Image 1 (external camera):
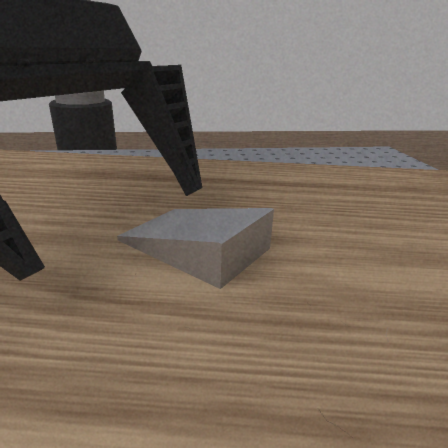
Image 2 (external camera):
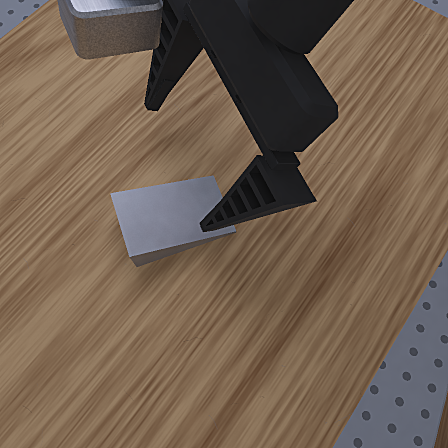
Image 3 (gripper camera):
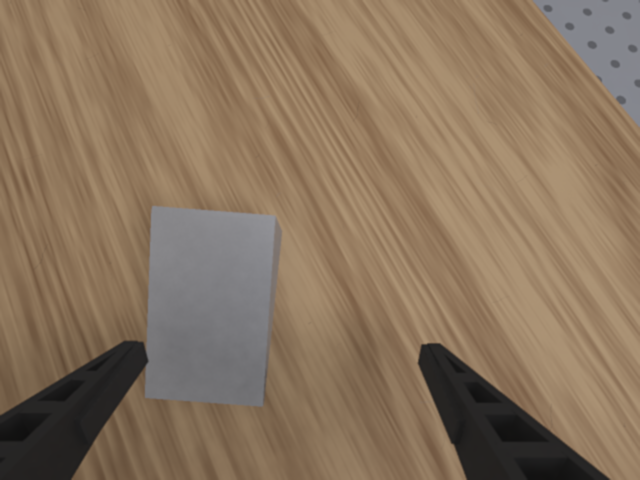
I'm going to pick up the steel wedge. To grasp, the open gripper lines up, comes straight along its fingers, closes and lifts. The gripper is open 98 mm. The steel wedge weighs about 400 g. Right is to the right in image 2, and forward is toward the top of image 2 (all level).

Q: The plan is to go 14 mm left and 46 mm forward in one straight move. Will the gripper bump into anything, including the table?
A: No
